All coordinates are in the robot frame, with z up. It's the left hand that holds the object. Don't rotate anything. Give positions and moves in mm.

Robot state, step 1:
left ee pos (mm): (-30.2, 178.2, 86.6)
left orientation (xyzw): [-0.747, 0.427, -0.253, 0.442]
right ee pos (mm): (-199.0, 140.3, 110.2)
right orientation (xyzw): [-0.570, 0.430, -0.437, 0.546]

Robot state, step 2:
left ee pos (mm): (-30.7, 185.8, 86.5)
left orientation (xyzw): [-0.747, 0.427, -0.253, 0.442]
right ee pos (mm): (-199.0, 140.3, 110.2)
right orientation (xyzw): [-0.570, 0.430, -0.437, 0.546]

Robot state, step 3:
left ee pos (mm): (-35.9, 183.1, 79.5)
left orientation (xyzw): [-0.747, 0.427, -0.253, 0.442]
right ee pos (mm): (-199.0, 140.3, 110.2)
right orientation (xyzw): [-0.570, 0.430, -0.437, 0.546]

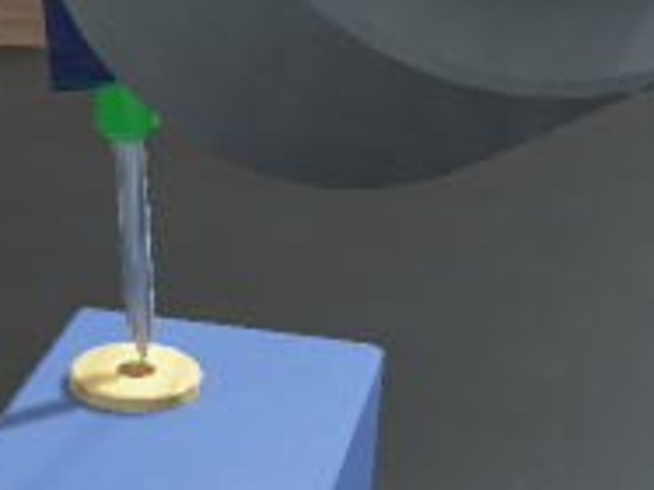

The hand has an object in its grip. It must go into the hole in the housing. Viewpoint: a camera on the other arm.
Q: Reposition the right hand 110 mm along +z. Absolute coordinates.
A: (-199.0, 140.3, 220.2)

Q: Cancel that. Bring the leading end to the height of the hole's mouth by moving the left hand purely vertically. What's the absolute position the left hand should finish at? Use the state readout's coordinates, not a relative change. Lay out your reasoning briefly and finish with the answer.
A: Now at (-35.9, 183.1, 79.5)
Move by (0.0, 0.0, -1.1)
x: -35.9 + 0.0 = -35.9
y: 183.1 + 0.0 = 183.1
z: 79.5 - 1.1 = 78.4
So: (-35.9, 183.1, 78.4)

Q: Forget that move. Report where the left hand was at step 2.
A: (-30.7, 185.8, 86.5)
